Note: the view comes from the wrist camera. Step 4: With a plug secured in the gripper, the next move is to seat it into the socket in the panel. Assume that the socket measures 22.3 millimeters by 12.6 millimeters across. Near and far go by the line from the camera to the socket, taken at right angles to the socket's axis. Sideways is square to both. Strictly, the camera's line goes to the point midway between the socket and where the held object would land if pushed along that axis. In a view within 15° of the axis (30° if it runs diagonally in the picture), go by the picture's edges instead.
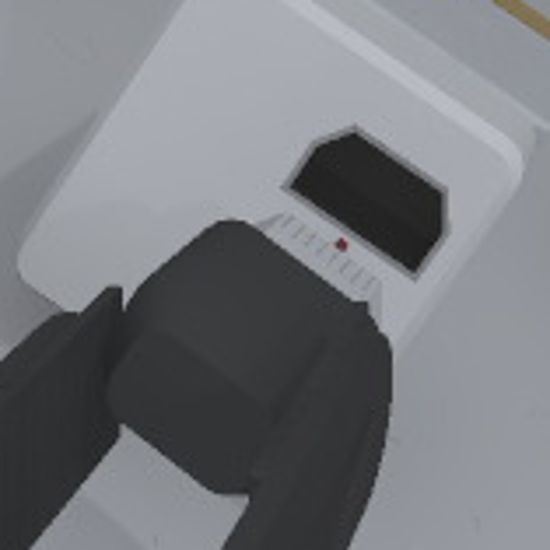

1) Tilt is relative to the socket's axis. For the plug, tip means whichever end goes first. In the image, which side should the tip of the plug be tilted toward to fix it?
Left

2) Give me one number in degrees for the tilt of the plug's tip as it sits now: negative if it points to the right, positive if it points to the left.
-5°

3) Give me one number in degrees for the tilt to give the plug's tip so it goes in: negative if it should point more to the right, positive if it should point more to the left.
+5°

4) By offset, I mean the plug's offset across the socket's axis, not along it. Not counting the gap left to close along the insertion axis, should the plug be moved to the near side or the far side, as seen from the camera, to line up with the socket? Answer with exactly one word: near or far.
near

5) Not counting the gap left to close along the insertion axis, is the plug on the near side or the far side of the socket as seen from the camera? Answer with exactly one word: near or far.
far

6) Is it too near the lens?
No
